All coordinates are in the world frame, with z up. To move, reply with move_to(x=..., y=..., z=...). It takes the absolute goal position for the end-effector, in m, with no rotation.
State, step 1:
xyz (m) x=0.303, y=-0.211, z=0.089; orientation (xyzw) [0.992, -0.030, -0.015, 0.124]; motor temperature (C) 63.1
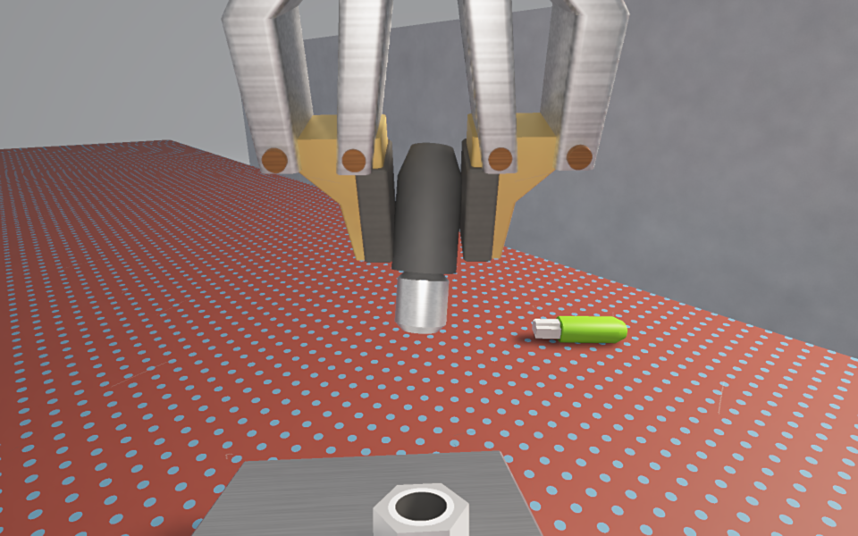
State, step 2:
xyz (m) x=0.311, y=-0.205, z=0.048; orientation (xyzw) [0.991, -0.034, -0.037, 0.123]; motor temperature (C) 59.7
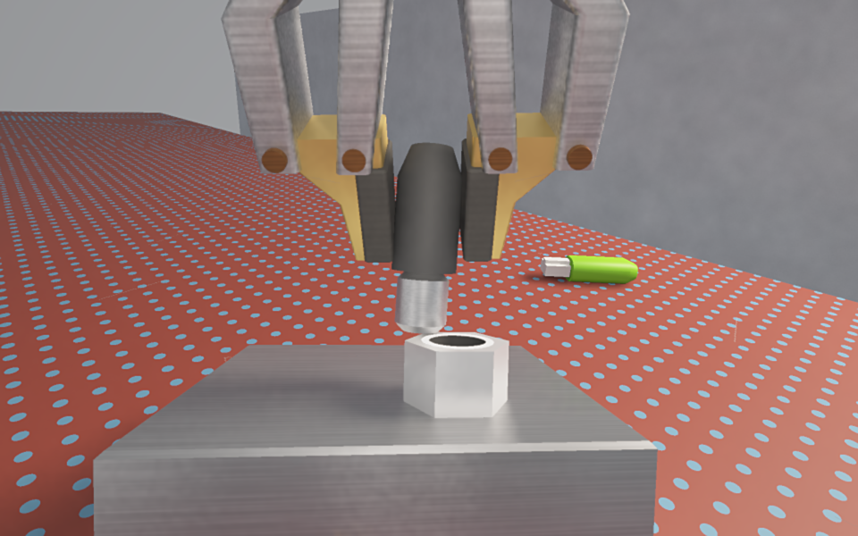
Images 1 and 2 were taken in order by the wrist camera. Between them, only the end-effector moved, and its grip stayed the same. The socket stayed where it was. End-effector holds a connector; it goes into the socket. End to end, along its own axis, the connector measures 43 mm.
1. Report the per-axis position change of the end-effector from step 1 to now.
x=0.008, y=0.006, z=-0.041

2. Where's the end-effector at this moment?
x=0.311, y=-0.205, z=0.048
